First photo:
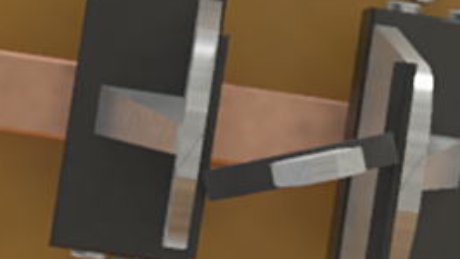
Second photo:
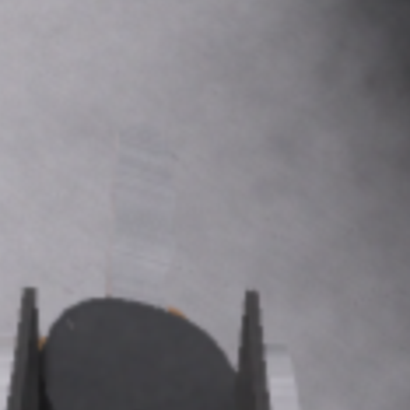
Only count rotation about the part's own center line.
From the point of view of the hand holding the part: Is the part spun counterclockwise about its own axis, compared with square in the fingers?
No
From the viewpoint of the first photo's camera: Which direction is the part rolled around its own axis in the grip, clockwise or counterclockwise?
Counterclockwise
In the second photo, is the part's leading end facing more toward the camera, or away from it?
Away
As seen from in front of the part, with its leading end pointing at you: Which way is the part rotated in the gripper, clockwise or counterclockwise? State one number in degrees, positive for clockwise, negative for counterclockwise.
-20
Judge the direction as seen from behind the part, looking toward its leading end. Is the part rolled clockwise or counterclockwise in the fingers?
Clockwise
